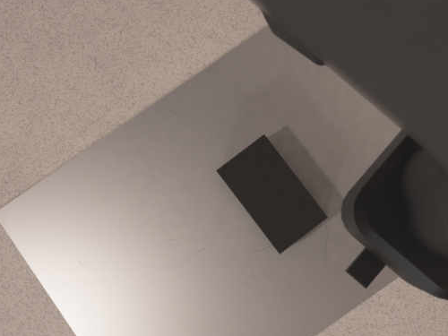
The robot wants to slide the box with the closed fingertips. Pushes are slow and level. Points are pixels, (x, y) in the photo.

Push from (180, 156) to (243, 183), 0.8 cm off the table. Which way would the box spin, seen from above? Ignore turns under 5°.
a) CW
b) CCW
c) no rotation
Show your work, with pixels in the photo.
In the photo, it goes mostly right.
The center of mass is at (271, 194).
The push's line passes through the center of mass.
Pushing right, through the center of mass, slides it with almost no turn.
Answer: c
